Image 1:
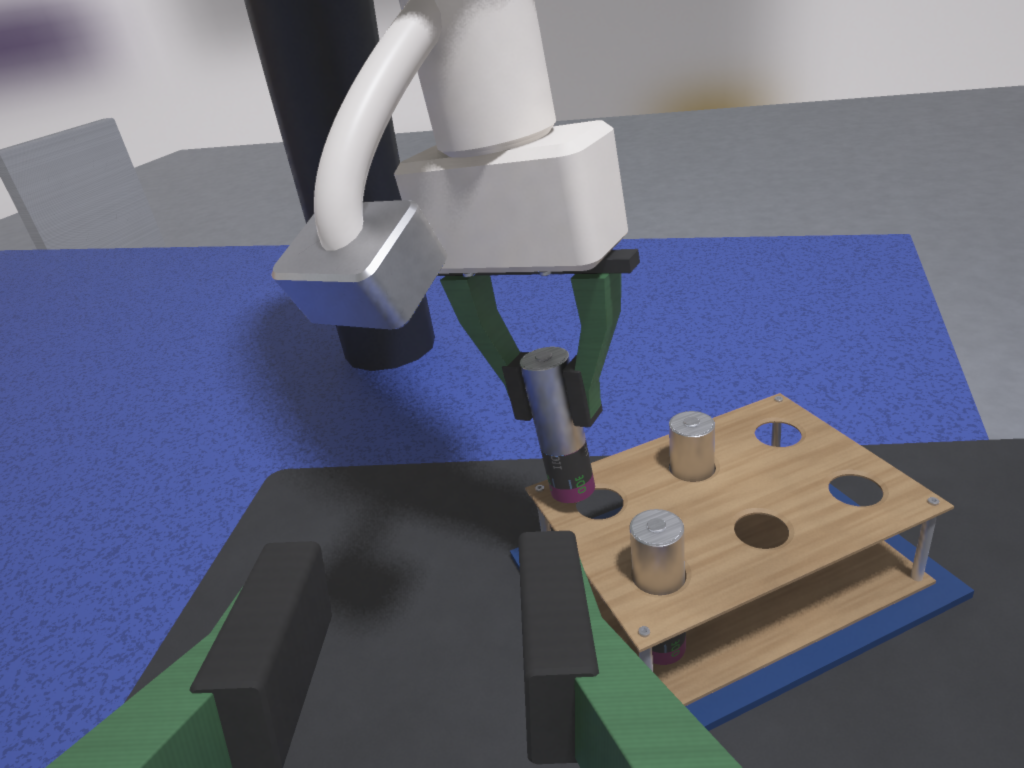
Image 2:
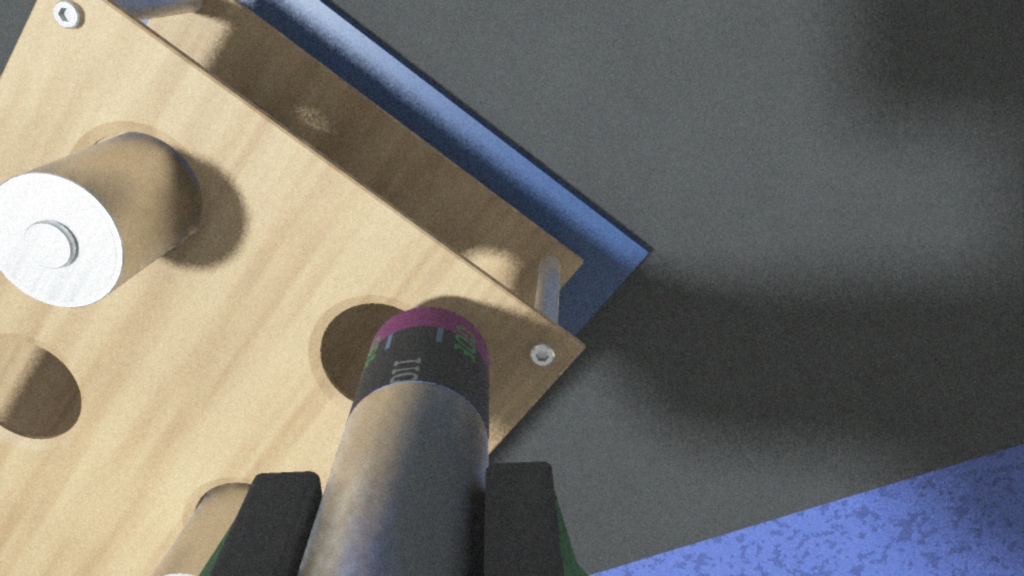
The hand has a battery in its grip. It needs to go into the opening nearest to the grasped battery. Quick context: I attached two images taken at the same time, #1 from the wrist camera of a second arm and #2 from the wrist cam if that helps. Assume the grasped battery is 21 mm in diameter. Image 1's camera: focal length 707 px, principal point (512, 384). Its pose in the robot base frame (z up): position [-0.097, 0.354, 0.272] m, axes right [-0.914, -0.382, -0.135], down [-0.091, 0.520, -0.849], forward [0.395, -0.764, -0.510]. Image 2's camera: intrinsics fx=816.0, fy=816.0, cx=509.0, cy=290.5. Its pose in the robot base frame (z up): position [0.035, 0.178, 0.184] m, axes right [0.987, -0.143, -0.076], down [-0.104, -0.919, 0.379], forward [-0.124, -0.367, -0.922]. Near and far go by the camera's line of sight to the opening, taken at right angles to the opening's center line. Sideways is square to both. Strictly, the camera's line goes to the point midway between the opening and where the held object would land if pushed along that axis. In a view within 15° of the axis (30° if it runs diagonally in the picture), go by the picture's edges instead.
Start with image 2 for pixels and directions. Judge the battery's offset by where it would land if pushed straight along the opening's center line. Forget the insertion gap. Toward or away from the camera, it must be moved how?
Away from the camera

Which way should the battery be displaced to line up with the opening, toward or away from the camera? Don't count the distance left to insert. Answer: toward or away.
away

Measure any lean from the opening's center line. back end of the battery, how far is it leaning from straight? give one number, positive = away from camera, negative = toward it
-2°

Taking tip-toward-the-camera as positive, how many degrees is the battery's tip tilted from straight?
-2 degrees

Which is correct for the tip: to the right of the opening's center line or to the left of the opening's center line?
right

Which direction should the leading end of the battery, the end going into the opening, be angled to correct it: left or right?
right
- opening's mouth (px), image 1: (599, 501)
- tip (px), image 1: (573, 489)
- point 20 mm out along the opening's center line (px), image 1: (596, 467)
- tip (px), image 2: (429, 361)
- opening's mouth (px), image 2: (377, 360)
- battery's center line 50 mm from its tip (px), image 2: (398, 554)
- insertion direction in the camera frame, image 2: [0.08, -0.38, 0.92]
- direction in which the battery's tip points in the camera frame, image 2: [-0.02, -0.38, 0.93]
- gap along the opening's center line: 7.1 mm
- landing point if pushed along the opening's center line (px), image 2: (436, 343)
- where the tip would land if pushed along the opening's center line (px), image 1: (574, 500)

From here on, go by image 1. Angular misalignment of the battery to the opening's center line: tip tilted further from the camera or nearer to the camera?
nearer

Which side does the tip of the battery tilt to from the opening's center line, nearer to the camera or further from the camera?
nearer
